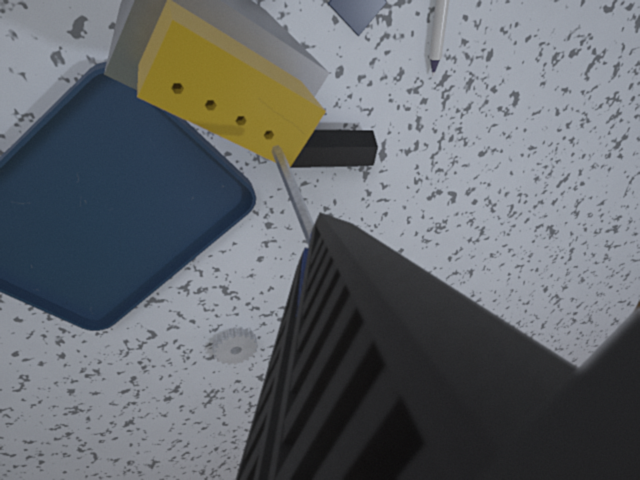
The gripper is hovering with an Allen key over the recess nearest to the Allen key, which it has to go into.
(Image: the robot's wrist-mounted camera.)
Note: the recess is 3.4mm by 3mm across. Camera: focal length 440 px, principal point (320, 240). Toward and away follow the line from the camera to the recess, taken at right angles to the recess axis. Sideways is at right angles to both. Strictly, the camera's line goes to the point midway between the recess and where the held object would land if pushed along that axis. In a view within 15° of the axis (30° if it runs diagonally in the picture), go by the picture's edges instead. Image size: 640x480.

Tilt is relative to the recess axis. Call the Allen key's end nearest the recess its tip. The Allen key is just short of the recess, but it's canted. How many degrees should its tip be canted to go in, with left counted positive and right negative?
+2.4°
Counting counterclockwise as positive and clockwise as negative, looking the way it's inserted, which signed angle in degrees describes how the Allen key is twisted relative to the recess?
13.6°
